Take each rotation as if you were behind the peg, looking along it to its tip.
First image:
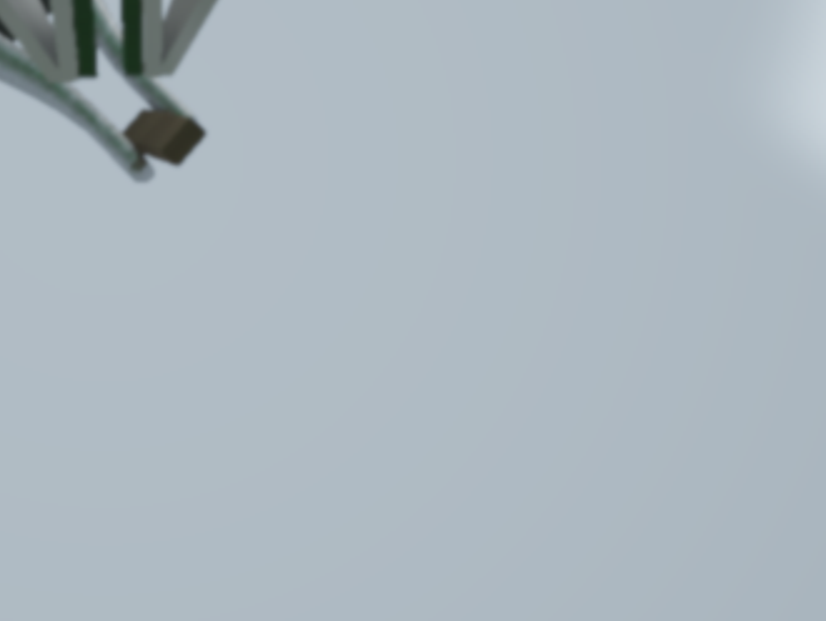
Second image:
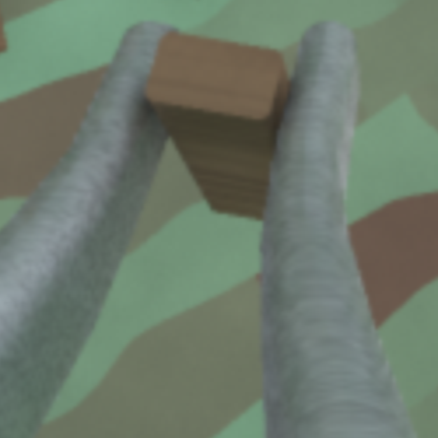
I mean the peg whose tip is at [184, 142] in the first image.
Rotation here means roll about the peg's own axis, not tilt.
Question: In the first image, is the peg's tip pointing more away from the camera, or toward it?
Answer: toward
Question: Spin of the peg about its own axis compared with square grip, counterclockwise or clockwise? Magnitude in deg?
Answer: 10 degrees clockwise
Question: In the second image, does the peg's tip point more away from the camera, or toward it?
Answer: away
